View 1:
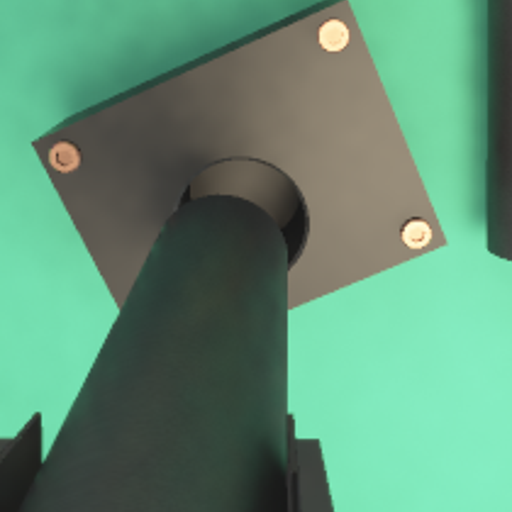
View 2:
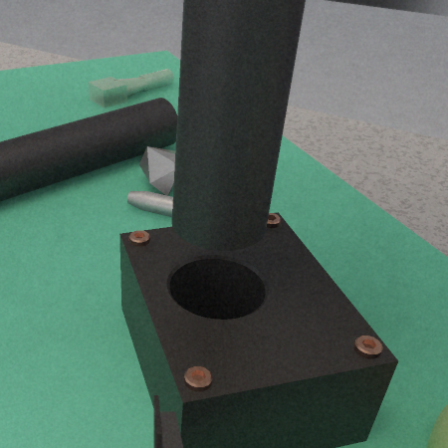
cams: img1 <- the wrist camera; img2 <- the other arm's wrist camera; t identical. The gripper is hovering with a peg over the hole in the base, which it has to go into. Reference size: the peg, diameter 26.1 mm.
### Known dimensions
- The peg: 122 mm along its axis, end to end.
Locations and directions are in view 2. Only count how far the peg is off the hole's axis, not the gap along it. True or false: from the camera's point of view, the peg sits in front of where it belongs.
False

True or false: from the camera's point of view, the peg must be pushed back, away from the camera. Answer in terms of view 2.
False
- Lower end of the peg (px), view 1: [221, 259]
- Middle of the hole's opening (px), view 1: [240, 224]
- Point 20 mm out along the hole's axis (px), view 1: [237, 252]
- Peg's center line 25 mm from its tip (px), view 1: [210, 305]
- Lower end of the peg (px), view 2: [218, 223]
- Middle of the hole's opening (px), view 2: [217, 284]
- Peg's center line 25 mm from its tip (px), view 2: [227, 139]
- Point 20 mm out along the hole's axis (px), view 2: [223, 228]
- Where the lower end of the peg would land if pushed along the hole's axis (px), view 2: [213, 277]
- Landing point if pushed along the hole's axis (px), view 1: [226, 230]

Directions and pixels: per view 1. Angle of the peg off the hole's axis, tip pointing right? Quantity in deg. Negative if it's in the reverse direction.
1
